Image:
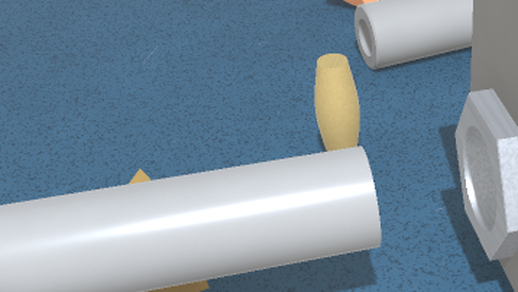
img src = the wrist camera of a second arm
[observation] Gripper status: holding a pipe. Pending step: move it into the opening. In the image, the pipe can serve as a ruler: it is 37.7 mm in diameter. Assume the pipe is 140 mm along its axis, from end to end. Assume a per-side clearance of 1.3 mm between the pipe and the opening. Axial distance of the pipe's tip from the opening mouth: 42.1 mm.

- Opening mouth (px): (479, 179)
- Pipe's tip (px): (369, 197)
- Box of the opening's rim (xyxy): [463, 126, 496, 231]
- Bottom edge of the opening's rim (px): (487, 231)
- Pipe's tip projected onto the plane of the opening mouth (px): (478, 177)
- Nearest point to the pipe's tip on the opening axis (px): (370, 198)
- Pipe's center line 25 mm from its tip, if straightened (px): (302, 208)

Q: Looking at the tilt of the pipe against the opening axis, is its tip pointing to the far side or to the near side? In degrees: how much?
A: 0°
